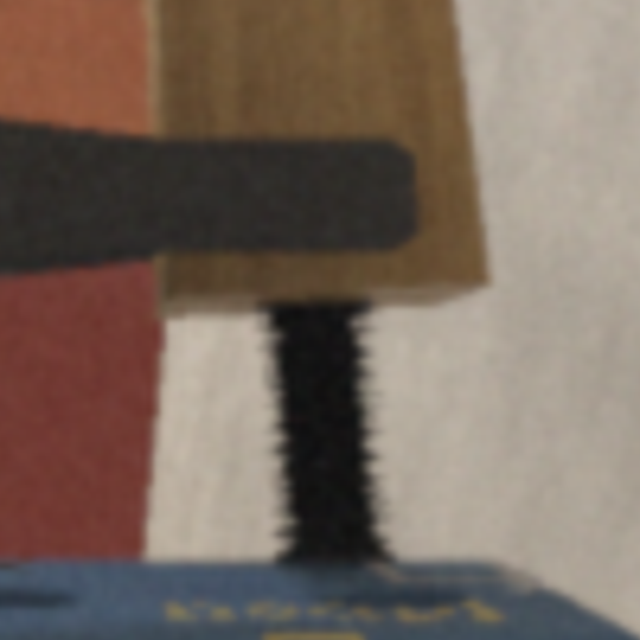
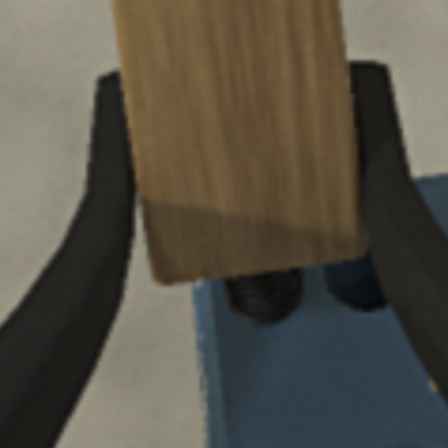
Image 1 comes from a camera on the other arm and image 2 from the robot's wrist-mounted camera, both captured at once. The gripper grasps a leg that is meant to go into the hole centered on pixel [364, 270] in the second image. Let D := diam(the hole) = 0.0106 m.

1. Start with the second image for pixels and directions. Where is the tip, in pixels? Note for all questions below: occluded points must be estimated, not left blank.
[264, 289]
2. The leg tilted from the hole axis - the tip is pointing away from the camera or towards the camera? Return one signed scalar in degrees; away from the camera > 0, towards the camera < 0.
3
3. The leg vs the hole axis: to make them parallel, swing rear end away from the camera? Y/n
yes
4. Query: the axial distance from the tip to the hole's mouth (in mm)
0.6
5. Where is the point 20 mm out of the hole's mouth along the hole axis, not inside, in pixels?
[367, 151]
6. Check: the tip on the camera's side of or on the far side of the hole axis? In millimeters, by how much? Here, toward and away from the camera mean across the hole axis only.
3.7 mm to the camera's side
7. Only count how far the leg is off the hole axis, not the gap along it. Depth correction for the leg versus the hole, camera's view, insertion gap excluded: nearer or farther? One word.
farther
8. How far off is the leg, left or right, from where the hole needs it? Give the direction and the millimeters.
12.5 mm left
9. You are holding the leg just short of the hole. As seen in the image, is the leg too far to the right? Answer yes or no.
No
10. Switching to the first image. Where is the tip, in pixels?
[334, 563]
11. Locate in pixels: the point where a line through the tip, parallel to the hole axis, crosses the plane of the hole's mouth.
[334, 570]
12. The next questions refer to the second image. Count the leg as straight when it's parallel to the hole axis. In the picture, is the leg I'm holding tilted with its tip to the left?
No
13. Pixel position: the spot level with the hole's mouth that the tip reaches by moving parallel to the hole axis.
[264, 293]
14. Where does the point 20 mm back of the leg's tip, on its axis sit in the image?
[250, 177]
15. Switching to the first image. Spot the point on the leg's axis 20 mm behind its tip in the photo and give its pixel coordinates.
[313, 302]
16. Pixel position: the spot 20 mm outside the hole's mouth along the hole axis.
[376, 311]
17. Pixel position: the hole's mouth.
[384, 596]
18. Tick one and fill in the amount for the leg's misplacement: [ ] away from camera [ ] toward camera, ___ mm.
Away from camera, 12.6 mm
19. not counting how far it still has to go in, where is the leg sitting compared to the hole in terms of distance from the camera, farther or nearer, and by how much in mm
farther, 12.6 mm
